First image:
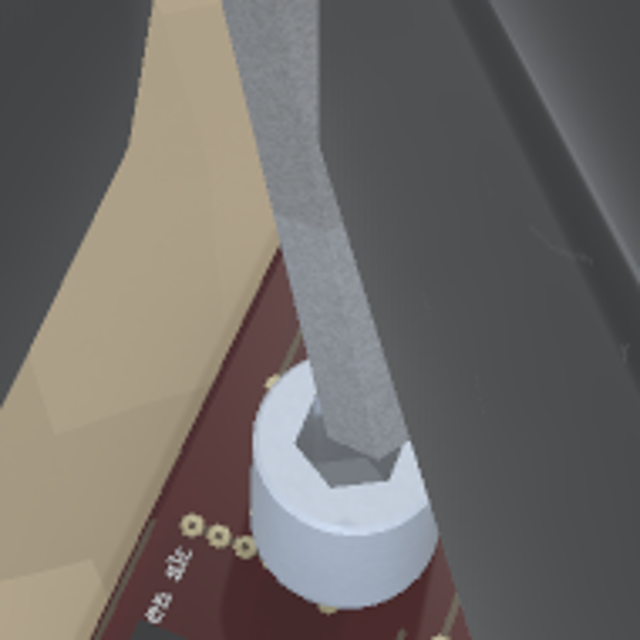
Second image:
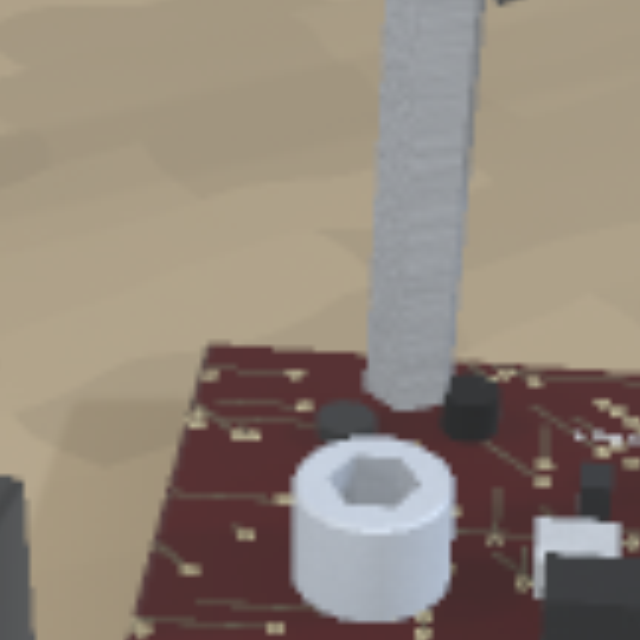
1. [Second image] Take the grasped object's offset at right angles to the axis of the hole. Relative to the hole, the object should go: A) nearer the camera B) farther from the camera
A

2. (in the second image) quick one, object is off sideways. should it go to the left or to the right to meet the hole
to the left

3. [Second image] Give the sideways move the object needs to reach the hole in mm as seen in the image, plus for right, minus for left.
-2.8 mm

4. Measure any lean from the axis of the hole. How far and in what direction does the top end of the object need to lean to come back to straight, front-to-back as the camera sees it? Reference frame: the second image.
11° away from the camera

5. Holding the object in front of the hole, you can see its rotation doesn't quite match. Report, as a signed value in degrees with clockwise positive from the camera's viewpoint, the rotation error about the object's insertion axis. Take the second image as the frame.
-21 degrees

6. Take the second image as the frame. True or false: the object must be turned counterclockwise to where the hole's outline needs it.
False
